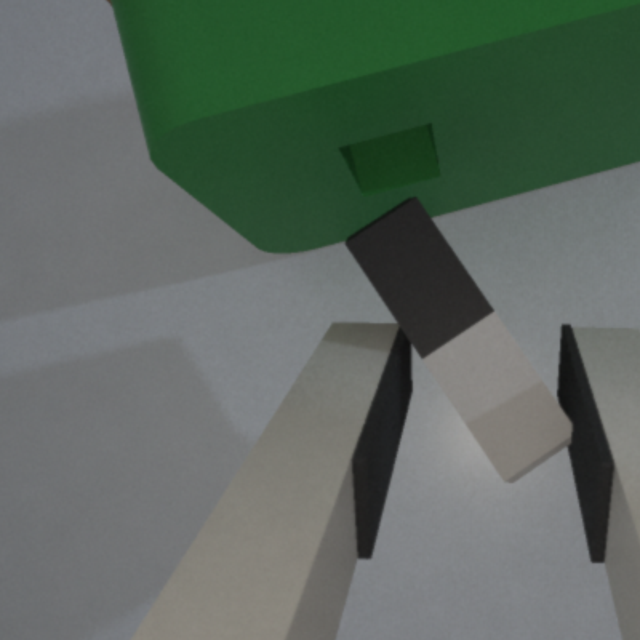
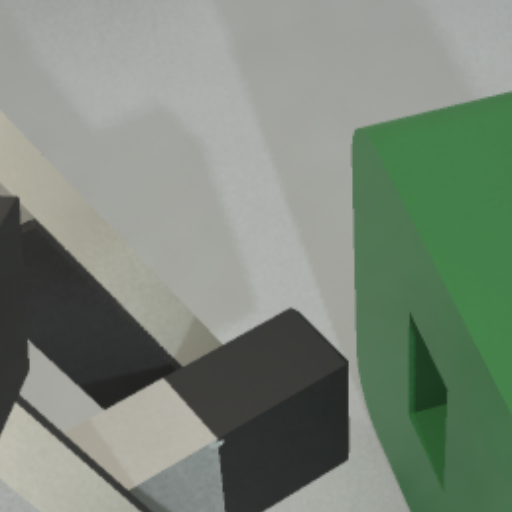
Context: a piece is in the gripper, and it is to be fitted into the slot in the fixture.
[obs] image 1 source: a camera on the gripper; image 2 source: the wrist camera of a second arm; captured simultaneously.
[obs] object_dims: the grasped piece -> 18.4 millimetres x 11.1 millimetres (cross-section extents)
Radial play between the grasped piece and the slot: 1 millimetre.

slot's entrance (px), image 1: (394, 163)
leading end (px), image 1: (387, 235)
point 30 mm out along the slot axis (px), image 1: (447, 355)
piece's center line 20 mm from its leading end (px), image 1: (466, 352)
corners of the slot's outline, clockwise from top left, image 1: (337, 147), (431, 122), (440, 176), (363, 197)
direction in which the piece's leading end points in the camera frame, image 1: [-0.56, -0.82, 0.08]
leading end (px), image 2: (325, 382)
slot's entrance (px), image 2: (426, 402)
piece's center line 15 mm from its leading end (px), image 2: (222, 441)
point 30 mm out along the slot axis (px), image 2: (191, 468)
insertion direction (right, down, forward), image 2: [0.94, -0.25, 0.22]
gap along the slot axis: 11.9 mm
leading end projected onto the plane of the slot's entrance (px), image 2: (417, 356)
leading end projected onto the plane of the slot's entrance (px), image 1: (366, 157)

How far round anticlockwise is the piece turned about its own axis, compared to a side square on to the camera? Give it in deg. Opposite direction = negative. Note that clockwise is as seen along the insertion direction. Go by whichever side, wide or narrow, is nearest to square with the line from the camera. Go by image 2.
34

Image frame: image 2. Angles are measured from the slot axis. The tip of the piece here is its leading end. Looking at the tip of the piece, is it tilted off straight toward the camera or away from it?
Away

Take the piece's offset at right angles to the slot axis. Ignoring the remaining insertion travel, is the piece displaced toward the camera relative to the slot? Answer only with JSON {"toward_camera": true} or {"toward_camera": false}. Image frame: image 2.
{"toward_camera": true}

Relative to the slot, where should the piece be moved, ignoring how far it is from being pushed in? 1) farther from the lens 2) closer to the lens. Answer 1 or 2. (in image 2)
1

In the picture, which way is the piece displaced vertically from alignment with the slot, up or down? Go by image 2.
Up

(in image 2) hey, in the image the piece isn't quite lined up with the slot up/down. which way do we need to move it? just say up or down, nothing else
down

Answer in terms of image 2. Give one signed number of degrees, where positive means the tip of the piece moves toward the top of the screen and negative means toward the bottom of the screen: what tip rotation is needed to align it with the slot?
-14

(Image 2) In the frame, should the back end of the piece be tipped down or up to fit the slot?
up

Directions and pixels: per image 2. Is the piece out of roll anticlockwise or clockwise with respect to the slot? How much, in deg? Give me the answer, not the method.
0 degrees

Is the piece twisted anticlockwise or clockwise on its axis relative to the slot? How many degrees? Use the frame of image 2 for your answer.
0 degrees
